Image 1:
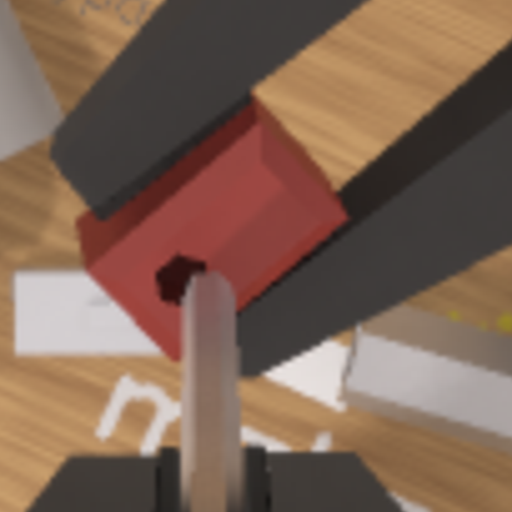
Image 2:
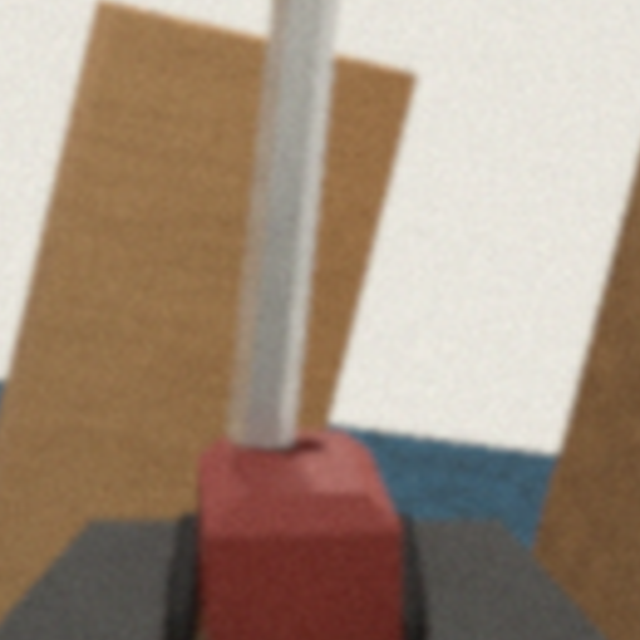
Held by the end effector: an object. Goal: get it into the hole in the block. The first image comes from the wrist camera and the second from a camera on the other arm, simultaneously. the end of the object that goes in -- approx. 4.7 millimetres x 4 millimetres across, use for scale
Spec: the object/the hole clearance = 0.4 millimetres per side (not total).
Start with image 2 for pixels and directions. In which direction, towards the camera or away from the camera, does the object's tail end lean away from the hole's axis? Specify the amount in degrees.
Away, 3 degrees
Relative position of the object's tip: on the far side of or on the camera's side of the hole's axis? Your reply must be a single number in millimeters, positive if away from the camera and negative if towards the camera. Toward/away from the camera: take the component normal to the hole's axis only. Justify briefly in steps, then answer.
Image 2: tip at [259, 445], hole at [291, 445]
Image 1: tip at [208, 293], hole at [183, 281]
Let g be the gap along the axis, d the offset away from image 2's camera, and s the offset to the right in image 2
s ≈ -2.3 mm
In image 2 it looks 0.1 mm out along the axis: 0.97 g + 0.24 d = 0.1
In image 1 it looks 1.9 mm across the axis (right is positive): -0.93 d - 0.38 s = 1.9
Solving: g = 0.4 mm, d = -1.1 mm
Answer: -1.1
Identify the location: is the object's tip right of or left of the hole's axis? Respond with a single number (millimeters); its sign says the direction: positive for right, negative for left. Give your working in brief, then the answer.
Tip at [259, 445], hole at [291, 445]
Gap along the axis ≈ 0.4 mm
Pushed straight in, it lands at [259, 450]
Its miss has a component of 32.2 px left
Scale that way ≈ 14.23 px/mm
Offset = 32.2 / 14.23 = 2.3 mm
Answer: -2.3
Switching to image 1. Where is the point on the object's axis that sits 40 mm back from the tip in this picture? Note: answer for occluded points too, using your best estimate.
[211, 466]
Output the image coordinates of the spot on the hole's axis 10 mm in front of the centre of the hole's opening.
[195, 323]
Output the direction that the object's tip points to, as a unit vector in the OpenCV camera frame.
[0.01, -0.27, 0.96]
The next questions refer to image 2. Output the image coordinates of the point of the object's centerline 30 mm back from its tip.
[303, 16]
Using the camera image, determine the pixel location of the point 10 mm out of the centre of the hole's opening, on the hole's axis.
[290, 306]
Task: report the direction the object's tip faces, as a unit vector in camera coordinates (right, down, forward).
[-0.10, 0.99, 0.10]
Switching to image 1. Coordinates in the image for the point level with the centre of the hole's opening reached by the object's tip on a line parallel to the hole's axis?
[208, 291]
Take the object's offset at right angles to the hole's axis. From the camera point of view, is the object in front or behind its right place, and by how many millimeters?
Behind, 1.7 mm
